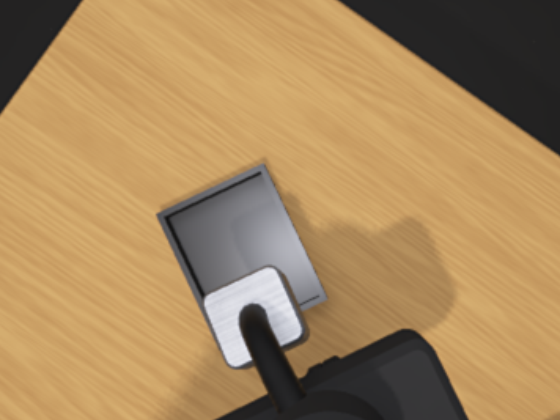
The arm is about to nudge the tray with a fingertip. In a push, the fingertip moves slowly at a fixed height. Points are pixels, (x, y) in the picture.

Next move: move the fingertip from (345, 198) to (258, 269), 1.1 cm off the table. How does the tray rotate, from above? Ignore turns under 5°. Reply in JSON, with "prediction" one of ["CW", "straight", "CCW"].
{"prediction": "CW"}

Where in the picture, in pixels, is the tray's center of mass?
(243, 256)

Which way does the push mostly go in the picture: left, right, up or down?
left
